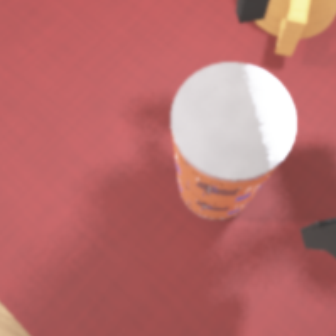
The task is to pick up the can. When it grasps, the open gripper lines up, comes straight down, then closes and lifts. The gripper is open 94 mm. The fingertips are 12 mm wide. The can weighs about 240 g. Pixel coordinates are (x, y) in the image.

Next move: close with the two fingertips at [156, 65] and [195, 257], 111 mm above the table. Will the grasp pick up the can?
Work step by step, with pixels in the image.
Way in: clear.
The fingers overlap it by 23 mm from their tips.
They meet a corner or a slope.
That's too steep for friction to hold.
Answer: No.
